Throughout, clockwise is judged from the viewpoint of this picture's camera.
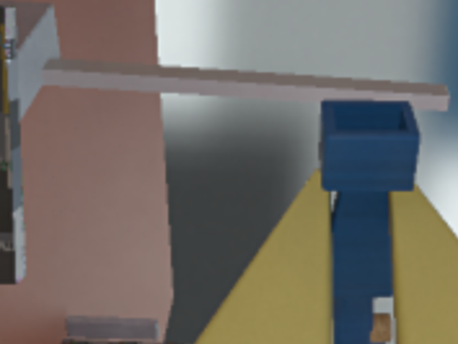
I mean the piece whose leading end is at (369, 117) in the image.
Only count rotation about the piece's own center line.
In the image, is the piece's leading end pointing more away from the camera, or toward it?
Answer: toward
